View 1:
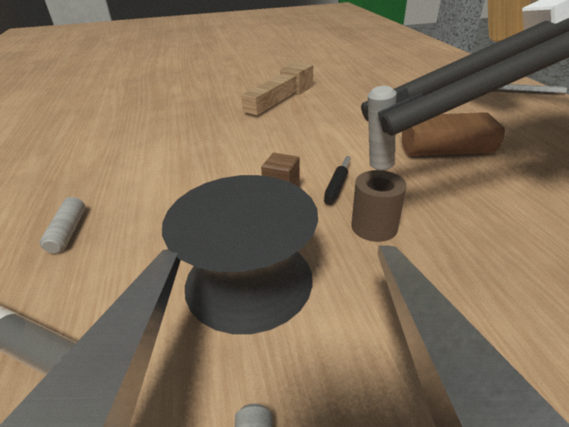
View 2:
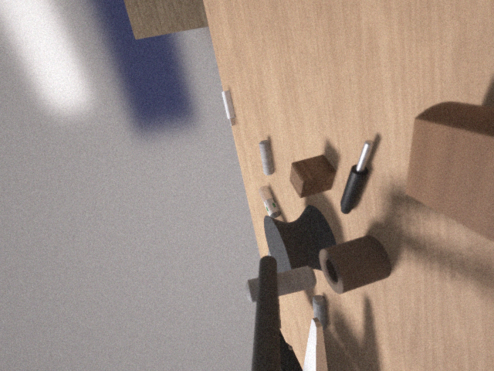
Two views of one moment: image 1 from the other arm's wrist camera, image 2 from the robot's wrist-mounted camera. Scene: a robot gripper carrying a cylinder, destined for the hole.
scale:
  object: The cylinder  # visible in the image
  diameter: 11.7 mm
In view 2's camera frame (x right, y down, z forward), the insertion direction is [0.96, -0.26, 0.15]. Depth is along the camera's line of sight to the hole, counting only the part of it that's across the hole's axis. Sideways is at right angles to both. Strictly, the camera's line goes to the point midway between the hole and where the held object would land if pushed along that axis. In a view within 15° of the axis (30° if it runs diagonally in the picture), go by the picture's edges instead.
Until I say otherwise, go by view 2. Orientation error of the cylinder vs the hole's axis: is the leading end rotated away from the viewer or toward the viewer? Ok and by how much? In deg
toward, 6 deg
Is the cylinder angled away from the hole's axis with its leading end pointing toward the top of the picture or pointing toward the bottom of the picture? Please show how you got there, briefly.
Leading end at (314, 276)
30 mm back along its center line: (260, 288)
If it were straight, that would be at (261, 293)
The difference has a component of 5.0 px toward the top of the picture
At about 2.0 px/mm, that's 5.0 / 2.0 = 2.5 mm
Its back end leans asin(2.5 / 30) = 5° that way, so its leading end points toward the bottom of the picture
Answer: down
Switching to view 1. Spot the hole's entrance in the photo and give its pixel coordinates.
(380, 182)
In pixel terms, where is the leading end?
(382, 166)
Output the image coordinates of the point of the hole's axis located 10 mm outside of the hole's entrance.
(383, 165)
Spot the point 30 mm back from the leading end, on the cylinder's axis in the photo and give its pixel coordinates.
(382, 107)
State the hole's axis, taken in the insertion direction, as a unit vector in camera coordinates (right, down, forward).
[0.03, 0.79, 0.61]
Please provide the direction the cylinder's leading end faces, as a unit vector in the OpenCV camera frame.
[0.16, 0.77, 0.62]
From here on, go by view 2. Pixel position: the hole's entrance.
(330, 271)
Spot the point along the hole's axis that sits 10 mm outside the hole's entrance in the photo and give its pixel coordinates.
(313, 276)
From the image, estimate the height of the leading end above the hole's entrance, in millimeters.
9.5 mm
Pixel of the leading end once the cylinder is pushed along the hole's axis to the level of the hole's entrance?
(329, 270)
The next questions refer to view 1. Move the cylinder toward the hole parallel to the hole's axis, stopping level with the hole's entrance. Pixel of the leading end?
(379, 183)
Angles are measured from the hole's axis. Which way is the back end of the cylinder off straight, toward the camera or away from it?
Toward the camera, by 4°.
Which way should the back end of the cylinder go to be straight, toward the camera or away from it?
Away from the camera, by 4°.
